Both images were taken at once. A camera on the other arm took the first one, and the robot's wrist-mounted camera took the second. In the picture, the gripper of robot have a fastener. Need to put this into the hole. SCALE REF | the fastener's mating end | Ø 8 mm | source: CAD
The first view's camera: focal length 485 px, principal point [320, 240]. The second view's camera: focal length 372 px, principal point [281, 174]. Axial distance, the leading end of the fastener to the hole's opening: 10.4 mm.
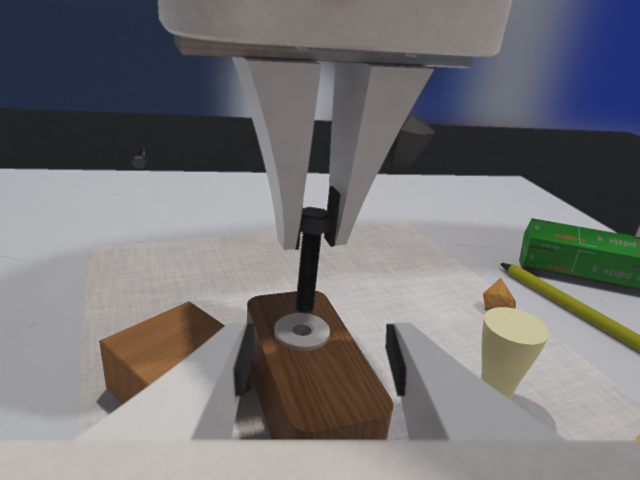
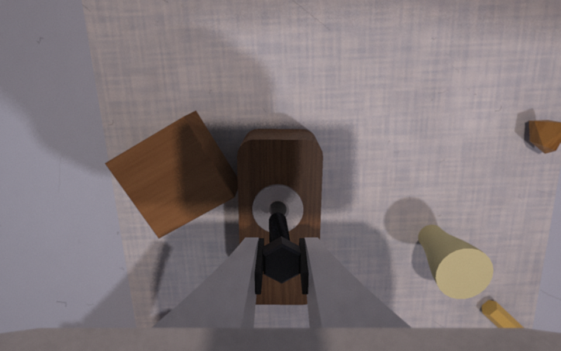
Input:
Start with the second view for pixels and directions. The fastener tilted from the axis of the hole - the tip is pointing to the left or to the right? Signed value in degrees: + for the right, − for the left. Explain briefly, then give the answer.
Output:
Tip at [277, 220]
30 mm back along its center line: [280, 248]
If it were straight, that would be at [276, 252]
The difference has a component of 3.6 px to the right
At about 2.76 px/mm, that's 3.6 / 2.76 = 1.3 mm
Its tail end leans asin(1.3 / 30) = 2° that way, so its tip points to the left
Answer: -2
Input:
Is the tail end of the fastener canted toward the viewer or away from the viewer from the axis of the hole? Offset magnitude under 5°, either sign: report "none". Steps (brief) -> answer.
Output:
If it were straight, the fastener would be seen about 23° from end-on
It's seen about 20° from end-on
Its tail end leans 23 - 20 = 3° toward the viewer, so its tip points away from the viewer
Answer: none
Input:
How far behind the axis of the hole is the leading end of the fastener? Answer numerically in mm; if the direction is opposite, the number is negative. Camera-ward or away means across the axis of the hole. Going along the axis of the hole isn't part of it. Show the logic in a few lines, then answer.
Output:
The second view: tip at [277, 220], hole at [277, 210]
The first view: tip at [304, 308], hole at [302, 328]
Let g be the gap along the axis, d the offset away from the second view's camera, and s the offset to the right in the second view
s ≈ 0.0 mm
In the second view it looks 4.5 mm out along the axis: 0.36 g + 0.93 d = 4.5
In the first view it looks 8.0 mm out along the axis: 0.81 g - 0.56 d + 0.19 s = 8.0
Solving: g = 10.4 mm, d = 0.8 mm
Answer: 0.8
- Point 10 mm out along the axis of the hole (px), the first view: [303, 308]
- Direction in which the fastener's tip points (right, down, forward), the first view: [-0.10, 0.92, 0.37]
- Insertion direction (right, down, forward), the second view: [0.00, -0.27, 0.96]
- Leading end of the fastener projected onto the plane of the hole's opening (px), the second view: [277, 211]
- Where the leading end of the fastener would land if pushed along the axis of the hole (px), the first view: [302, 329]
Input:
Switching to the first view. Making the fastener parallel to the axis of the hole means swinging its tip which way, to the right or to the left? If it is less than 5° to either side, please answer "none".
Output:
none
